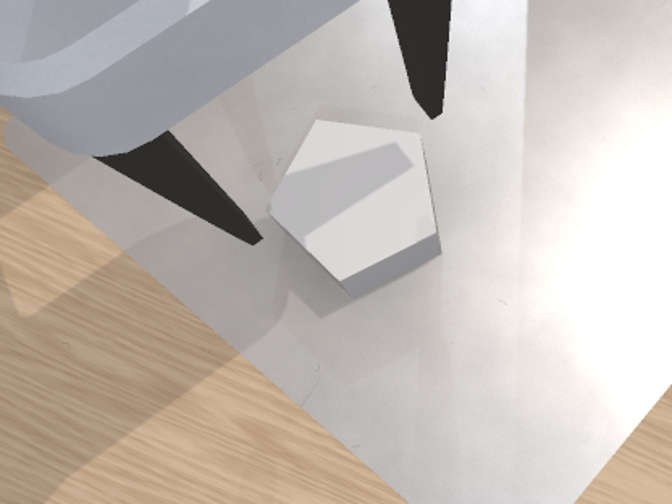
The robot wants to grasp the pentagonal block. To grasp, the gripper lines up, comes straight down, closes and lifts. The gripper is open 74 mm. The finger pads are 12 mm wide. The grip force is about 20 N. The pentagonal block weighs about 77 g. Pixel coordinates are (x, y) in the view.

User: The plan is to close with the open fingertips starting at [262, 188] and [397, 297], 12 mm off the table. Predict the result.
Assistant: It's held firmly, and lifts cleanly.
